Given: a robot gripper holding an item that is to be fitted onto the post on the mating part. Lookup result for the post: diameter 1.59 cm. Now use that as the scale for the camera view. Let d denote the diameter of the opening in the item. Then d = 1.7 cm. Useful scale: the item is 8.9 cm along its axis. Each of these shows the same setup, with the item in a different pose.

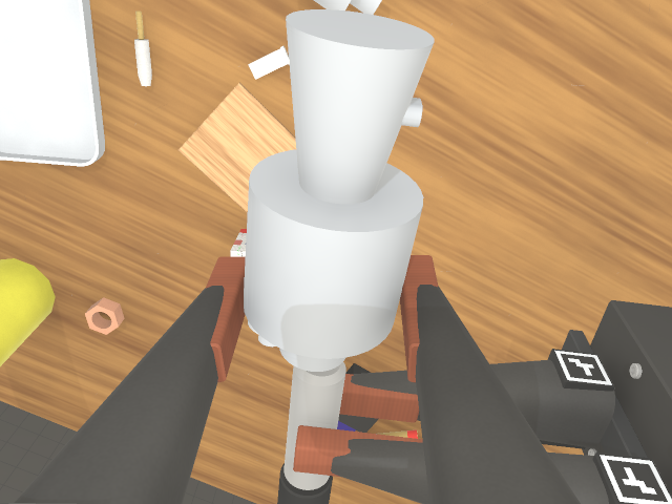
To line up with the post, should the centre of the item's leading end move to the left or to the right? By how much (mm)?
right, 2.6 mm
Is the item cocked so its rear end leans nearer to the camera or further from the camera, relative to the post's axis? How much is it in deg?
nearer, 3.2 degrees
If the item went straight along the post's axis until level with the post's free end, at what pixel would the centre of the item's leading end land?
(311, 364)
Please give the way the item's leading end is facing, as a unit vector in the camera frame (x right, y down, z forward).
[-0.13, 0.82, 0.56]

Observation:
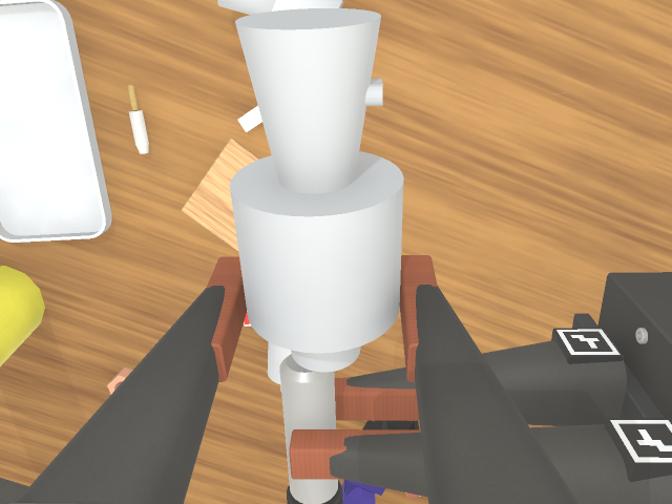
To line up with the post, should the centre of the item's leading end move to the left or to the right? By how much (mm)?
left, 5.8 mm
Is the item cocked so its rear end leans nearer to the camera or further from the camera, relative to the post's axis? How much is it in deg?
nearer, 6.3 degrees
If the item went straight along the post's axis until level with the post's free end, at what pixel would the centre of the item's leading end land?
(326, 360)
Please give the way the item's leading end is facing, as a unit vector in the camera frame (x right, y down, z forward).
[0.03, 0.86, 0.51]

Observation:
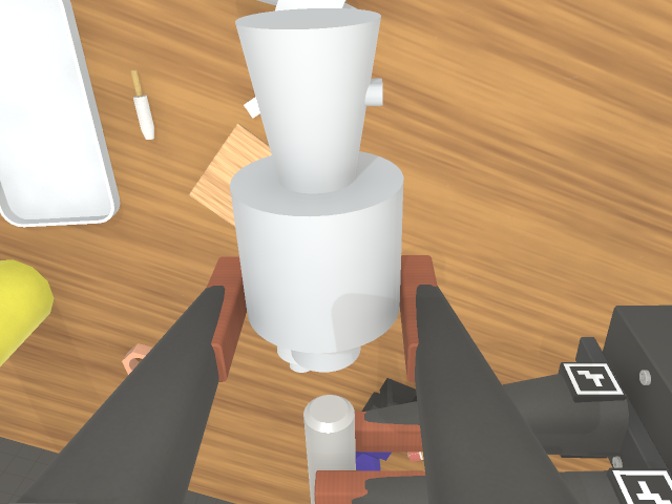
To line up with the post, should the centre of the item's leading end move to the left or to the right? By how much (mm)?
left, 0.1 mm
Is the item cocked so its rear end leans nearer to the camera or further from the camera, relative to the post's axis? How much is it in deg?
0.0 degrees
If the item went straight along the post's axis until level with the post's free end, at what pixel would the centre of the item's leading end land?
(329, 408)
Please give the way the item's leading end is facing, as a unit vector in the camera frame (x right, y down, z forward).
[0.03, 0.86, 0.51]

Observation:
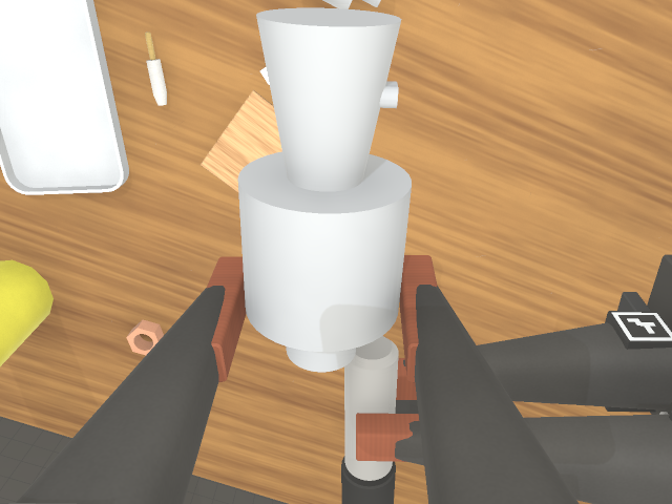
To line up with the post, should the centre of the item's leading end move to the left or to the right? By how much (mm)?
right, 14.6 mm
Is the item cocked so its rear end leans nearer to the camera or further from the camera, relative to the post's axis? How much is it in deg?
further, 0.6 degrees
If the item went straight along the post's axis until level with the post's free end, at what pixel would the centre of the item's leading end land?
(321, 351)
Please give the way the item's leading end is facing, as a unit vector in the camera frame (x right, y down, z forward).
[-0.03, 0.87, 0.50]

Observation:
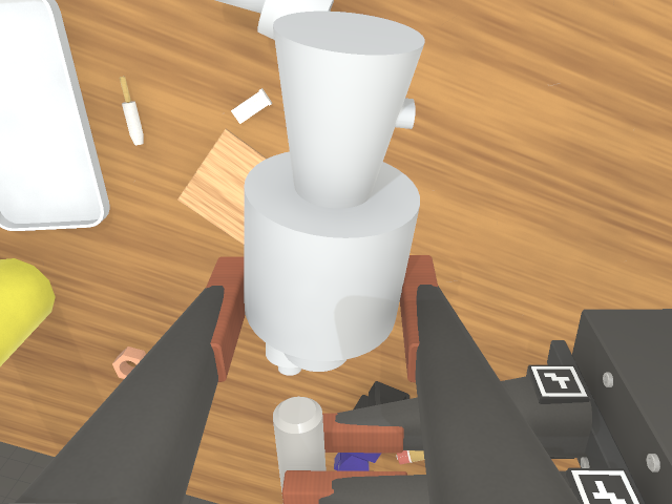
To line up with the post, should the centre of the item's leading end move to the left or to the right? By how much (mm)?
left, 7.3 mm
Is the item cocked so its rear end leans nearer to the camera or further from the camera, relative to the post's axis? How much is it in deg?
nearer, 6.8 degrees
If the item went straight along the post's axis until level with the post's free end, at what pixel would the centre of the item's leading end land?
(320, 411)
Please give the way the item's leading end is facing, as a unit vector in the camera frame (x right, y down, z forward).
[-0.09, 0.80, 0.59]
